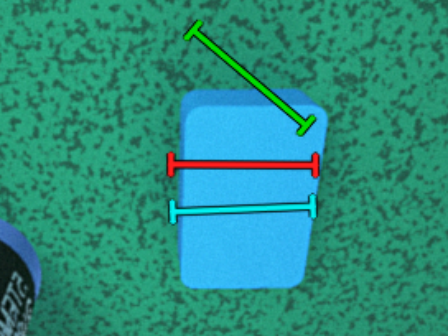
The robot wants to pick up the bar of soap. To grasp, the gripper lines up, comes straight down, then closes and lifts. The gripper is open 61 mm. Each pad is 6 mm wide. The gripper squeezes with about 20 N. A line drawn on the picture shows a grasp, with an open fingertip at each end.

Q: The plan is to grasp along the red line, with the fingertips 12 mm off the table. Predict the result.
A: It's held firmly, and lifts cleanly.
